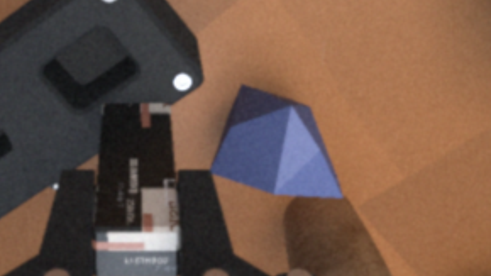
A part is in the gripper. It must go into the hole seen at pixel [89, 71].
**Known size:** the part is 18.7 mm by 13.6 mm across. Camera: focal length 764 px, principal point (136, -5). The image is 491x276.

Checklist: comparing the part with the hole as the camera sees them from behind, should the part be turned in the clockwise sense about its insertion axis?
No
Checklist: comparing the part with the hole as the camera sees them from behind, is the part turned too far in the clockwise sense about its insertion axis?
Yes
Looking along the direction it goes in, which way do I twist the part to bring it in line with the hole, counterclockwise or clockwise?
Twist it 37.4° counterclockwise.
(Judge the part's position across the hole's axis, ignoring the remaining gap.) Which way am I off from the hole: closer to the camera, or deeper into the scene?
Deeper into the scene.
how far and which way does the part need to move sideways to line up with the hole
14.0 mm left
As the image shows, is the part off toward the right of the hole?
Yes
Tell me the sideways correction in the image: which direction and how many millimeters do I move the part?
Left, 14.0 mm
